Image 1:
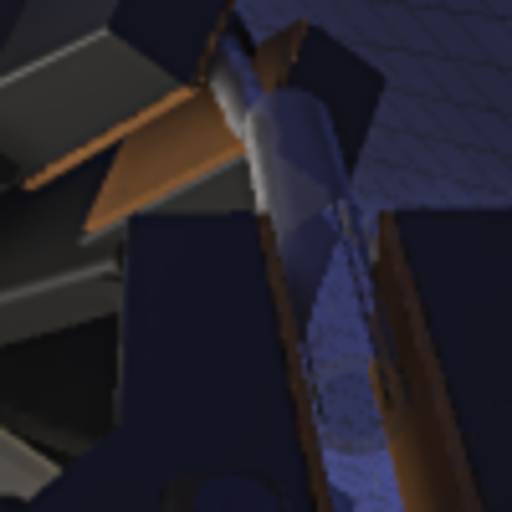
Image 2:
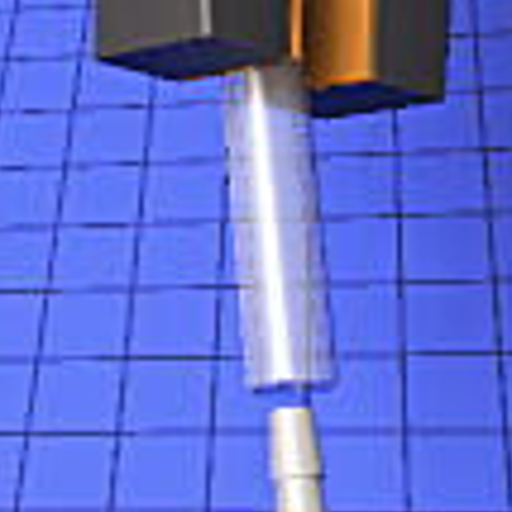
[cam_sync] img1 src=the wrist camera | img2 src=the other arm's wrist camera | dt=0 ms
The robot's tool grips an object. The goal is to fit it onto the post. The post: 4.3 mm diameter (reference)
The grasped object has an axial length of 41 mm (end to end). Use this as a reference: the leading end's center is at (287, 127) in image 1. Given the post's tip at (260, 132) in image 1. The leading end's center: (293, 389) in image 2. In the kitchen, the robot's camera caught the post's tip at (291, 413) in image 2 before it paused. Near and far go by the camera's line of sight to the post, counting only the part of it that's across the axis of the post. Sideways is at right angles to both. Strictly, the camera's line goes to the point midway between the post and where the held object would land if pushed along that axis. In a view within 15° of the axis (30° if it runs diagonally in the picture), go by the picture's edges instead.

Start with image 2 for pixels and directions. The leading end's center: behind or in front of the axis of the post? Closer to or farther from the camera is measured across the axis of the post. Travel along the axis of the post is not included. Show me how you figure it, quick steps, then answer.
Image 2: leading end at (293, 389), post at (291, 413)
Image 1: leading end at (287, 127), post at (260, 132)
Let g be the gap along the axis, d the offset away from image 2's camera, and s the offset to the right in image 2
s ≈ 0.4 mm
In image 2 it looks 1.8 mm out along the axis: 0.97 g - 0.26 d = 1.8
In image 1 it looks 2.2 mm across the axis (right is positive): 0.95 d + 0.31 s = 2.2
Solving: g = 2.4 mm, d = 2.2 mm
Answer: behind
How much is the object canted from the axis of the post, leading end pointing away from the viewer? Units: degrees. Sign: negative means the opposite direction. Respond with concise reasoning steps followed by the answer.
Leading end at (293, 389)
20 mm back along its center line: (270, 147)
If it were straight, that would be at (269, 157)
The difference has a component of 11.1 px toward the viewer
At about 4.59 px/mm, that's 11.1 / 4.59 = 2.4 mm
Its tail end leans asin(2.4 / 20) = 7° that way, so its leading end points away from the viewer
Answer: 7
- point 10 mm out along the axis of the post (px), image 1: (282, 175)
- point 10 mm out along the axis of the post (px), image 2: (278, 290)
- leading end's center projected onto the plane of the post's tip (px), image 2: (296, 420)
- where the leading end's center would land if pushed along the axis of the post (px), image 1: (282, 117)
